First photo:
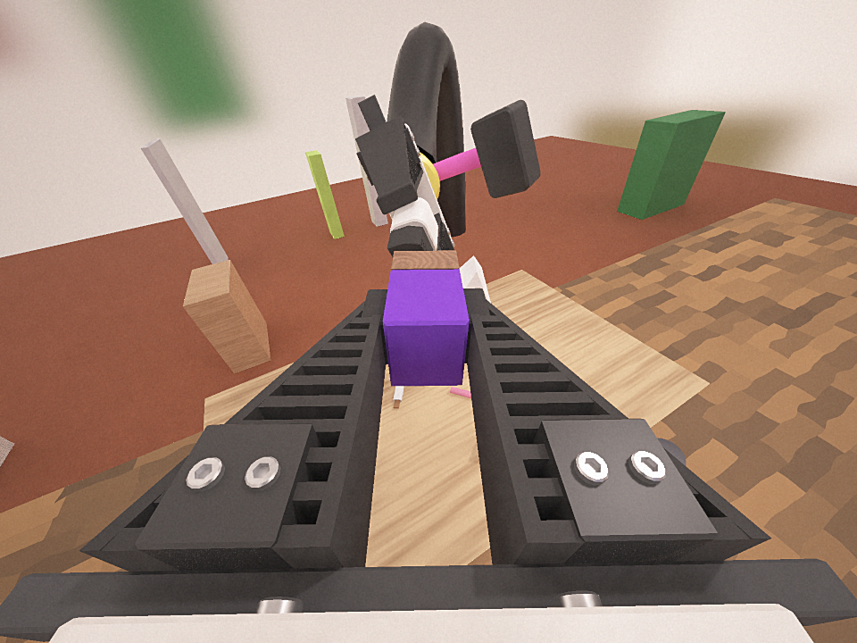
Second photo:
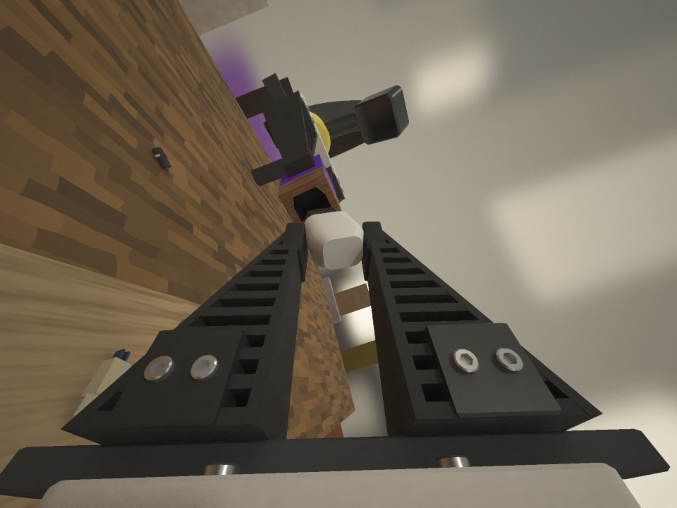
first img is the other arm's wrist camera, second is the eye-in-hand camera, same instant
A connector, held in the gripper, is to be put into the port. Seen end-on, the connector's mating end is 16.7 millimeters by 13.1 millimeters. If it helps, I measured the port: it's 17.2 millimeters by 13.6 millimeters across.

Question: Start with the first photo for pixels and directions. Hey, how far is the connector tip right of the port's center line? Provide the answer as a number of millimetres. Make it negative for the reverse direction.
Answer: -6
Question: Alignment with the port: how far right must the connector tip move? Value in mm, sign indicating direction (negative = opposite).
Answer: 6
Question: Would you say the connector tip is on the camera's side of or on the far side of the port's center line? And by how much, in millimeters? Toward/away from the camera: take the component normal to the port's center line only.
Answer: camera's side, 2 mm
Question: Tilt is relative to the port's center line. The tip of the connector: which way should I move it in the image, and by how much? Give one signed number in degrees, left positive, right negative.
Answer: -3°
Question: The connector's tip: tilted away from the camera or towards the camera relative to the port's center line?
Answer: away
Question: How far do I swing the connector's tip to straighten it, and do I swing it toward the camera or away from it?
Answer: 12°, toward the camera
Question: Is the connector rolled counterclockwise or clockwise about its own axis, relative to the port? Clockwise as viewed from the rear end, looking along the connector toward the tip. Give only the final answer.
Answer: clockwise
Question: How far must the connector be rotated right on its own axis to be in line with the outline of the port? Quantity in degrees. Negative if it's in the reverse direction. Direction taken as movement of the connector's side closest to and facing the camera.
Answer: 21
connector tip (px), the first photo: [411, 260]
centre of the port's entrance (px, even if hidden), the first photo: [425, 281]
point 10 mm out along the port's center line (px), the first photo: [425, 267]
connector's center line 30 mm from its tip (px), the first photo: [417, 217]
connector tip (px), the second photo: [321, 222]
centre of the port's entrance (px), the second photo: [310, 203]
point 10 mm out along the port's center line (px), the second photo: [311, 212]
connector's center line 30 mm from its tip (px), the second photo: [340, 248]
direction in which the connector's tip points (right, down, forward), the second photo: [-0.28, -0.43, 0.86]
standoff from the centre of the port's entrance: 12 mm
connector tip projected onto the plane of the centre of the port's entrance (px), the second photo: [319, 211]
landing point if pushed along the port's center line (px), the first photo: [410, 276]
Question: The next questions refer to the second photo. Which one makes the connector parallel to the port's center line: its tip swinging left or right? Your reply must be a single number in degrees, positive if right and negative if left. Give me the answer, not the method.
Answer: 10
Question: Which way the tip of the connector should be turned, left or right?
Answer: It should be turned to the right.
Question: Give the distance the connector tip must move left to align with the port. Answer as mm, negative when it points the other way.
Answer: 4
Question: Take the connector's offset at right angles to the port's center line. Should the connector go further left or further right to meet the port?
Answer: left
